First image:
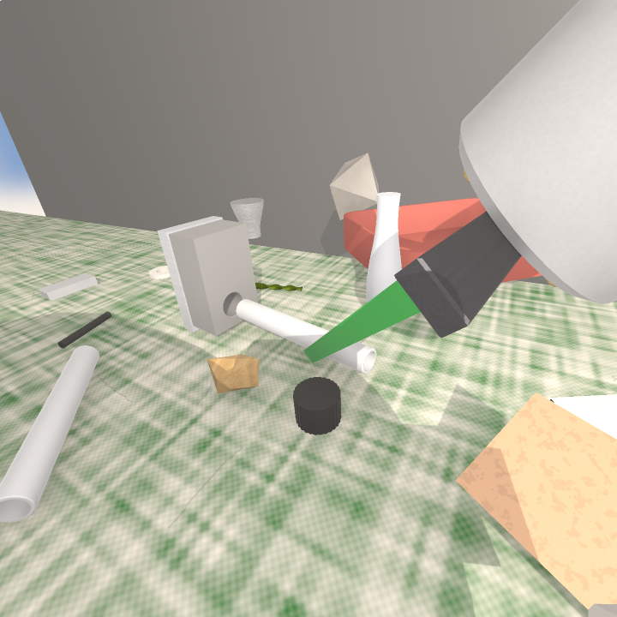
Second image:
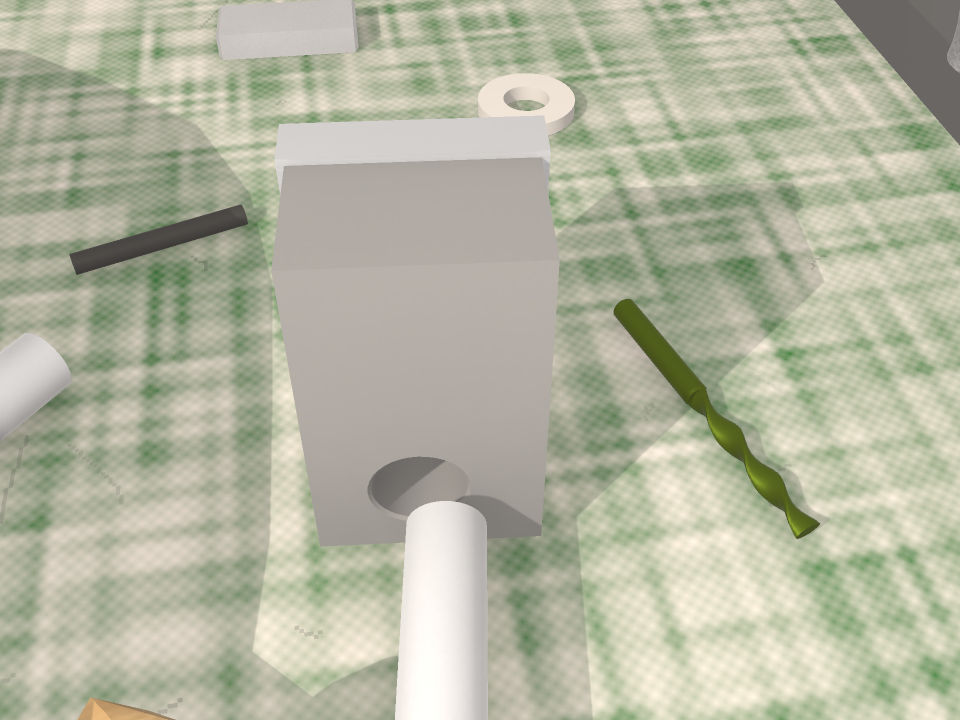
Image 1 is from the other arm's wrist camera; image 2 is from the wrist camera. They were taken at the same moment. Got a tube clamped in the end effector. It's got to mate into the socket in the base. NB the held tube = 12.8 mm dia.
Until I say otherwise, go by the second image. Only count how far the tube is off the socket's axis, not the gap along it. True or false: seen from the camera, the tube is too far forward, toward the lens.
False

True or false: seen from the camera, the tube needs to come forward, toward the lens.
True

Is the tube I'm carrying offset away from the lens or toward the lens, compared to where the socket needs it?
It's offset away from the lens.

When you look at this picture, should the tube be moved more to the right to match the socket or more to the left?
left

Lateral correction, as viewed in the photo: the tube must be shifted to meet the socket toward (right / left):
Left

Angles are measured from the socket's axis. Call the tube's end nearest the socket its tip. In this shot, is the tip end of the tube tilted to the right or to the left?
It's tilted to the right.
